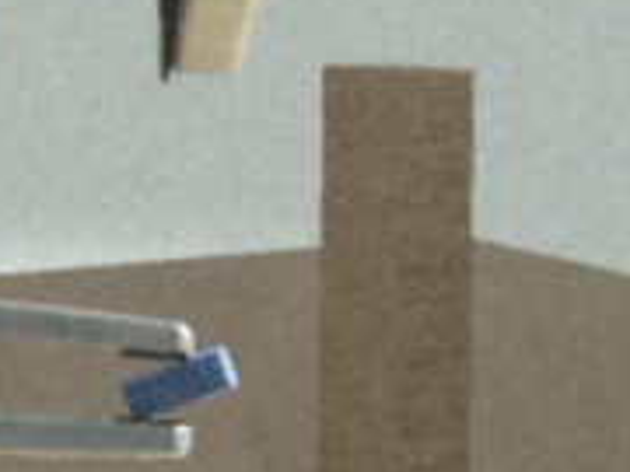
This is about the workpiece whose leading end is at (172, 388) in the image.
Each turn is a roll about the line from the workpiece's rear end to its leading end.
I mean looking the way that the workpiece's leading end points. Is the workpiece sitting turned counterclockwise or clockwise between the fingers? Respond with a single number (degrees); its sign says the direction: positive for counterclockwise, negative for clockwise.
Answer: -22
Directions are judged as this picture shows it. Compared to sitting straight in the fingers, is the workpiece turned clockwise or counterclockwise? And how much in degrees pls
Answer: 22 deg counterclockwise
